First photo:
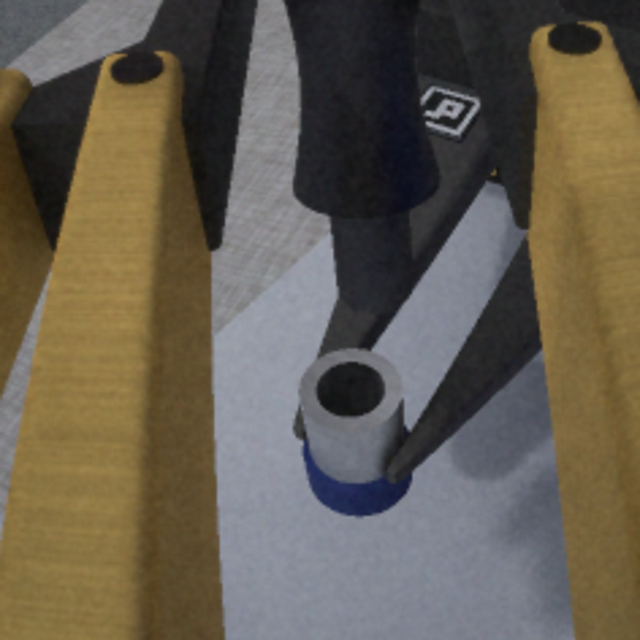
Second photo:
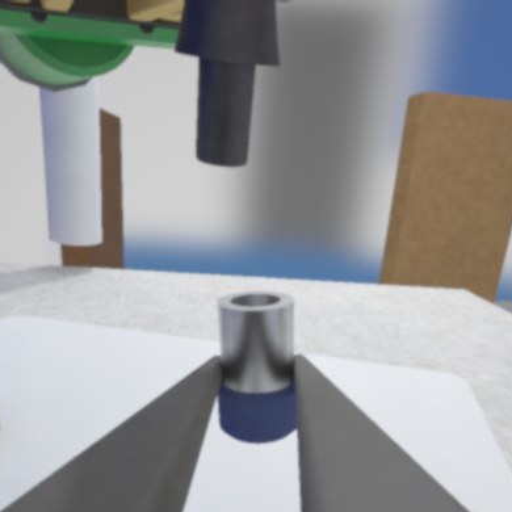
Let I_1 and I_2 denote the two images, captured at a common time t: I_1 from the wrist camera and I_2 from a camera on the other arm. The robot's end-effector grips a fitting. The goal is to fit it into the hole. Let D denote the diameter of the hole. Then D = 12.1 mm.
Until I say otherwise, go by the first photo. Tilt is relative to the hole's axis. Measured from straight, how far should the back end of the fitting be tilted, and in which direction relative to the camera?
14°, toward the camera

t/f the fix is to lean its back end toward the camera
true

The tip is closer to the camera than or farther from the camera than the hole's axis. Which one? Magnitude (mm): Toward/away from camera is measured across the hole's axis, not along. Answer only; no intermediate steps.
3.1 mm closer

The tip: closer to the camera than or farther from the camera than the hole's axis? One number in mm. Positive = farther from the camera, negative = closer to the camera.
-3.1

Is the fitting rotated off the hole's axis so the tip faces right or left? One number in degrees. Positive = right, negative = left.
0

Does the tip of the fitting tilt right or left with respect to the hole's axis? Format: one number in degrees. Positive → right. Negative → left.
0
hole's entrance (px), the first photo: (350, 389)
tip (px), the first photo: (375, 291)
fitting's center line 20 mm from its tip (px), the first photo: (366, 173)
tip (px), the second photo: (221, 160)
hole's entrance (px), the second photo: (255, 300)
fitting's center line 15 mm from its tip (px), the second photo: (226, 81)
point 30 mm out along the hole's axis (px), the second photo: (250, 164)
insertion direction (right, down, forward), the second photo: [0.02, 0.93, 0.36]
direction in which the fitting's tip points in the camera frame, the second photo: [-0.12, 0.83, 0.54]
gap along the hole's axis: 30.8 mm
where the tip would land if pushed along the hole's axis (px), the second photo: (229, 300)
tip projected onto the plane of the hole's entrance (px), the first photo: (382, 401)

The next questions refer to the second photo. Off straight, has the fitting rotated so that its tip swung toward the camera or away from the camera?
Away from the camera
